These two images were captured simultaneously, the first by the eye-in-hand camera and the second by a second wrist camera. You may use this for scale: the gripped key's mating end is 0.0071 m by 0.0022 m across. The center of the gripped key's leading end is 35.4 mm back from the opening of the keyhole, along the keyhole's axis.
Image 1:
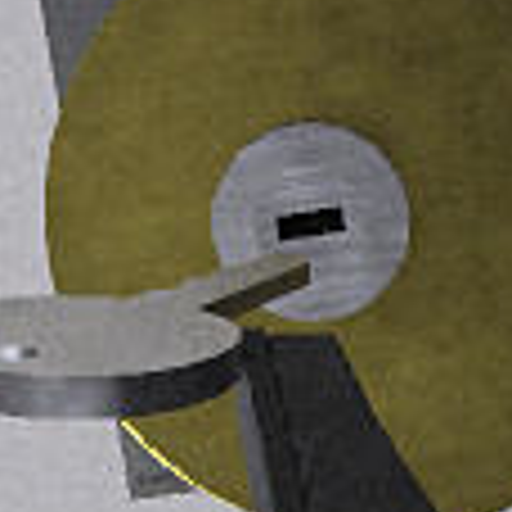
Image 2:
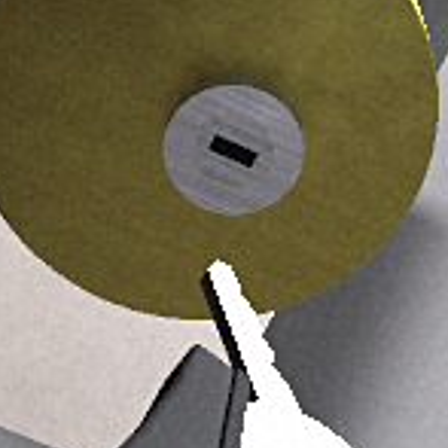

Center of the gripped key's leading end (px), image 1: [289, 264]
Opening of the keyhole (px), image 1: [310, 223]
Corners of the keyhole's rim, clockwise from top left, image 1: [275, 216], [341, 206], [345, 231], [279, 241]
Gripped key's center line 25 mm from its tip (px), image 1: [168, 312]
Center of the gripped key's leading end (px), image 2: [218, 269]
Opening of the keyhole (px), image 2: [233, 151]
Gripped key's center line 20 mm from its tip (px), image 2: [258, 369]
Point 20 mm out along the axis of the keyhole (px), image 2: [229, 204]
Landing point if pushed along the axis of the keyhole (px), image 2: [226, 165]
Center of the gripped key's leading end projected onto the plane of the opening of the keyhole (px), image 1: [305, 199]
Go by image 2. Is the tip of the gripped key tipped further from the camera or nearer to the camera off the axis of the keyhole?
Nearer
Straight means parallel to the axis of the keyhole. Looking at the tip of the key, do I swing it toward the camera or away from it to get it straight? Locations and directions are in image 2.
Away
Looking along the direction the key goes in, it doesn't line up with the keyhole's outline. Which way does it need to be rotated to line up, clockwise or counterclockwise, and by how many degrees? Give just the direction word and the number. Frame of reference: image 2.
counterclockwise 10.6
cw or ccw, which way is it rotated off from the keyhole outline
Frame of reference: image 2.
cw
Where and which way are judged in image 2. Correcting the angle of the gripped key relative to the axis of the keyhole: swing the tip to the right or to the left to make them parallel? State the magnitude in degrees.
Right, 17.7°
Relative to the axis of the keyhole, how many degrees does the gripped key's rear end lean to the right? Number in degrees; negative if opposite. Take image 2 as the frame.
+17.7
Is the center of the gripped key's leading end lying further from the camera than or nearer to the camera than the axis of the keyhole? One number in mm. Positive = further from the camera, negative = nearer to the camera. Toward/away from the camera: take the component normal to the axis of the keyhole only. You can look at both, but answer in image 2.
+2.7
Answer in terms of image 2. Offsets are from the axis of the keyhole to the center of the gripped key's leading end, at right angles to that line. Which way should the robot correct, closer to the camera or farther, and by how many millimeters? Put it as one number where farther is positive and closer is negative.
-2.7 mm
